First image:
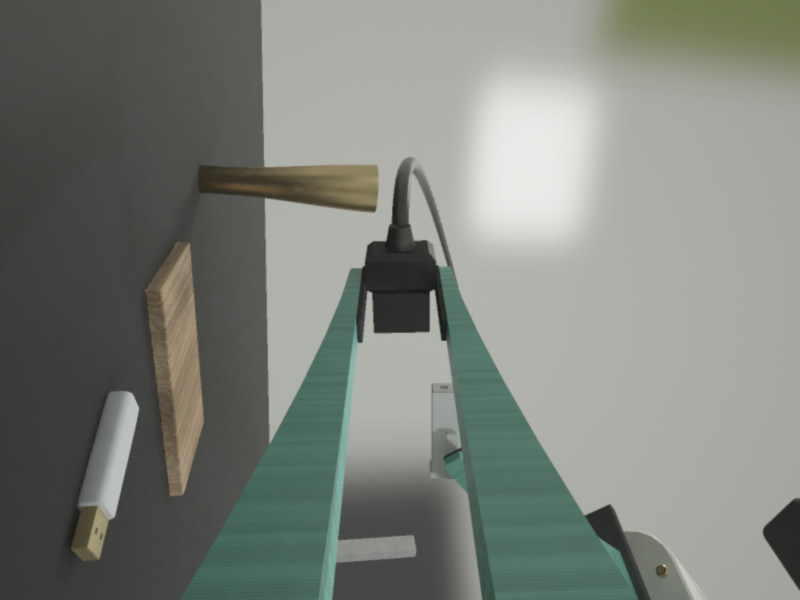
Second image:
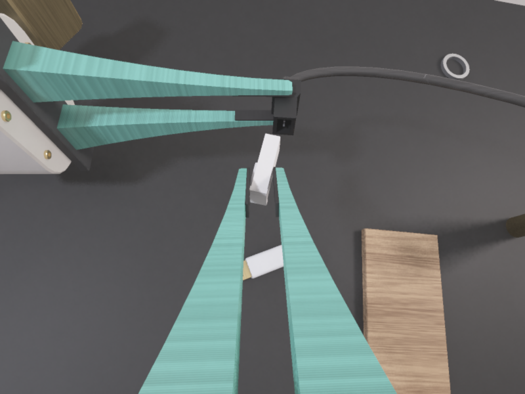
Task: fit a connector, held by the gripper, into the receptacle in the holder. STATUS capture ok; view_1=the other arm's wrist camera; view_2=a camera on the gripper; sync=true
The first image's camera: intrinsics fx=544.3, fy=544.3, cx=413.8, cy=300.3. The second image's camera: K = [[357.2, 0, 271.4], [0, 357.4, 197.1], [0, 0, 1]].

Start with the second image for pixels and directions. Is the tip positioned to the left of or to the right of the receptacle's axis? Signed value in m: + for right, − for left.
-0.0048
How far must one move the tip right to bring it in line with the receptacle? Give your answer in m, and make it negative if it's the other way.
0.0048
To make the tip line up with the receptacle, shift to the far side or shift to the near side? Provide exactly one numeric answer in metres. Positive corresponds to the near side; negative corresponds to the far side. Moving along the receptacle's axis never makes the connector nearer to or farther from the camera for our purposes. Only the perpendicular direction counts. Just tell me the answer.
-0.0144
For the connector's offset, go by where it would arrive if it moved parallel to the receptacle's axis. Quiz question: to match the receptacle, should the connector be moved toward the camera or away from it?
Away from it
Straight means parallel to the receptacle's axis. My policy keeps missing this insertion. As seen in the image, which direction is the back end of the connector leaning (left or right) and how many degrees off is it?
Left, 9 degrees
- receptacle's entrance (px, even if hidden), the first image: (401, 324)
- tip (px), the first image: (451, 387)
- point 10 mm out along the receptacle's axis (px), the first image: (402, 354)
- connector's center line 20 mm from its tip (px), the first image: (450, 446)
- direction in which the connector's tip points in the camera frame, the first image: [-0.01, -0.96, -0.27]
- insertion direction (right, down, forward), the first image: [-0.01, -0.91, -0.41]
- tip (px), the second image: (272, 141)
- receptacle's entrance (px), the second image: (283, 126)
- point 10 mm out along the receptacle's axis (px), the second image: (282, 143)
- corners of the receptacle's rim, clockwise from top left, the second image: (277, 119), (291, 120), (289, 133), (276, 132)
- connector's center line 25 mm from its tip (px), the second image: (260, 190)
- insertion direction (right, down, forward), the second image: [0.07, -0.92, 0.40]
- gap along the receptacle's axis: 0.0187 m
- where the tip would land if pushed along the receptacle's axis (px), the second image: (275, 108)
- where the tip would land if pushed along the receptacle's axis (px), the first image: (452, 331)
